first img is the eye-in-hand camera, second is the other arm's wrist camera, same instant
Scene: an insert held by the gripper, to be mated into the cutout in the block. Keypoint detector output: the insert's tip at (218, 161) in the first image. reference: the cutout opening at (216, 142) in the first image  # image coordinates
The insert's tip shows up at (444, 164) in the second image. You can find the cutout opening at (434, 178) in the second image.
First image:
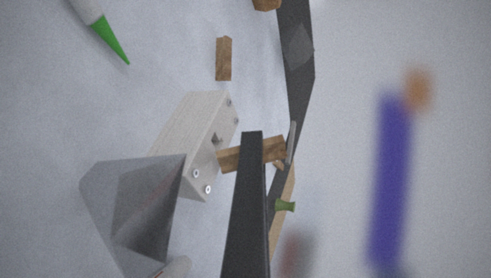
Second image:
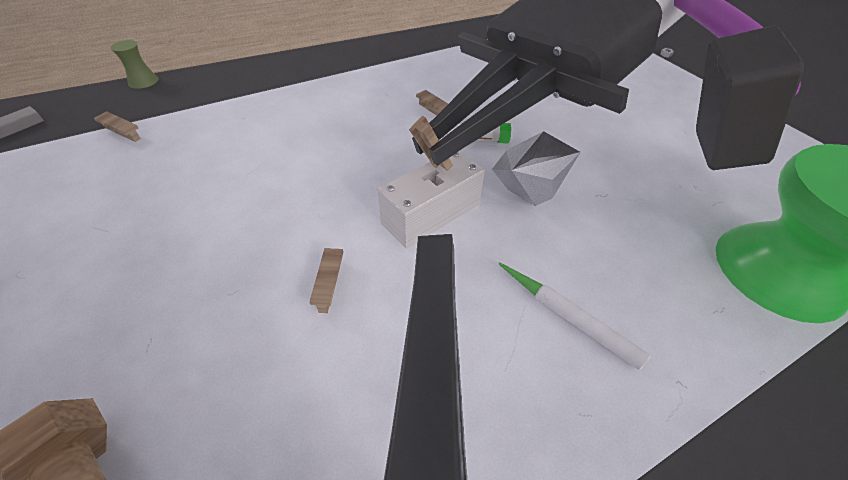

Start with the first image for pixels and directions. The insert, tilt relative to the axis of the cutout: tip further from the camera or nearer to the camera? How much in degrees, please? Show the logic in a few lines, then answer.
If it were straight, the insert would be seen about 62° from end-on
It's seen about 82° from end-on
Its back end leans 82 - 62 = 20° further from the camera, so its tip points nearer to the camera
So: nearer, 20 degrees

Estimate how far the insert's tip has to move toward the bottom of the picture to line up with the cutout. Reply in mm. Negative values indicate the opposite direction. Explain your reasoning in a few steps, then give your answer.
Tip at (218, 161), cutout at (216, 142)
Gap along the axis ≈ 4.4 mm
Pushed straight in, it lands at (211, 160)
Its miss has a component of 17.8 px toward the bottom of the picture
Scale that way ≈ 1.82 px/mm
Offset = 17.8 / 1.82 = 9.8 mm
So: -9.8

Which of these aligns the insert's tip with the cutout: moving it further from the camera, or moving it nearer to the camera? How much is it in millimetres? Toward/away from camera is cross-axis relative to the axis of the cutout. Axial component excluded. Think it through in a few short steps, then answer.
The first image: tip at (218, 161), cutout at (216, 142)
The second image: tip at (444, 164), cutout at (434, 178)
Let g be the gap along the axis, d the offset away from the first image's camera, and s the offset downward in the first image
s ≈ 9.7 mm
In the first image it looks 1.8 mm out along the axis: 0.88 g + 0.48 d - 0.02 s = 1.8
In the second image it looks 5.9 mm across the axis (right is positive): -0.98 d + 0.21 s = 5.9
Solving: g = 4.4 mm, d = -3.9 mm
So: further, 3.9 mm

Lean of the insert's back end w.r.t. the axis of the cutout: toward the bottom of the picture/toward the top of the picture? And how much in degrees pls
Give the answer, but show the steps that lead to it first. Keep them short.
Tip at (218, 161)
30 mm back along its center line: (273, 146)
If it were straight, that would be at (273, 166)
The difference has a component of 19.5 px toward the top of the picture
At about 1.97 px/mm, that's 19.5 / 1.97 = 9.9 mm
Its back end leans asin(9.9 / 30) = 19° that way, so its tip points toward the bottom of the picture
So: up, 19 degrees
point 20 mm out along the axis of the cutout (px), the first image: (250, 145)
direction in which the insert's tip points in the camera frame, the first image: [-0.97, 0.25, 0.01]
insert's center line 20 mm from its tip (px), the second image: (432, 144)
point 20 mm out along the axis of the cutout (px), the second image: (435, 151)
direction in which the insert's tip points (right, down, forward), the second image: [0.38, 0.39, 0.84]
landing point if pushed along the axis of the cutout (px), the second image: (444, 169)

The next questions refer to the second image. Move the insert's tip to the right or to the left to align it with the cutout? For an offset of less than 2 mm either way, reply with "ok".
left
